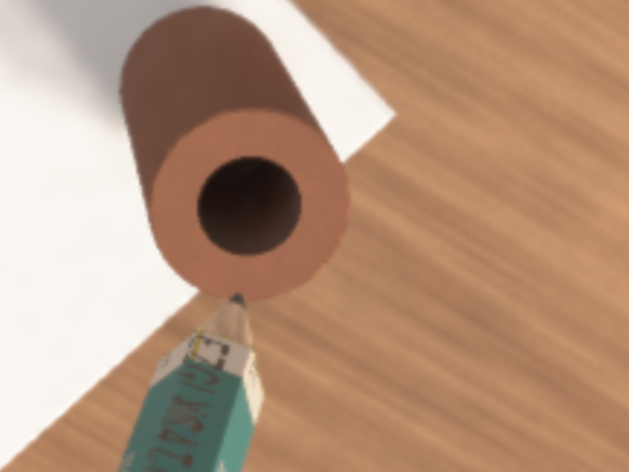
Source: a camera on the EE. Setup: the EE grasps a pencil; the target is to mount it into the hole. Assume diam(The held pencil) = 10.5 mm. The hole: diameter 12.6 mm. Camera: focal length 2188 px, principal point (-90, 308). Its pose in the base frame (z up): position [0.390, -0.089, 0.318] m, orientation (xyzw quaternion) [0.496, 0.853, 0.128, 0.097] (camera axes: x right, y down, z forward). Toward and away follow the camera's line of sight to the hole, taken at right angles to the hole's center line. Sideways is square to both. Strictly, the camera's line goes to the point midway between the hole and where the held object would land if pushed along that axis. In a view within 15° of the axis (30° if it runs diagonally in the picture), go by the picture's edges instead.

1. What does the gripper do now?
Swing the pencil's back end 16 deg to the right and 3 deg nearer to the camera, pivoting on its leading end. Shift the pencil 4.6 mm to the right and 3.3 mm further from the camera. Then slide it straight in.
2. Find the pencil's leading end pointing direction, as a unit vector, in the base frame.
[-0.24, 0.14, -0.96]
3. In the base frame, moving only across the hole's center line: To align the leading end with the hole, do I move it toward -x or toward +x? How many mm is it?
1.5 mm -x
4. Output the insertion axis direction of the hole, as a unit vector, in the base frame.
[0.00, 0.00, -1.00]
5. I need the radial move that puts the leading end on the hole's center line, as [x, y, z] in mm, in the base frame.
[-1.5, 5.4, 0.0]
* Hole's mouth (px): (249, 206)
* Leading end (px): (238, 297)
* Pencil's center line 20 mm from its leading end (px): (208, 387)
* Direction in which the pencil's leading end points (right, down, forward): [0.27, -0.44, 0.86]
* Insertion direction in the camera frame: [0.04, -0.31, 0.95]
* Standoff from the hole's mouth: 39.9 mm
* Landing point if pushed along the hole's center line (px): (204, 195)
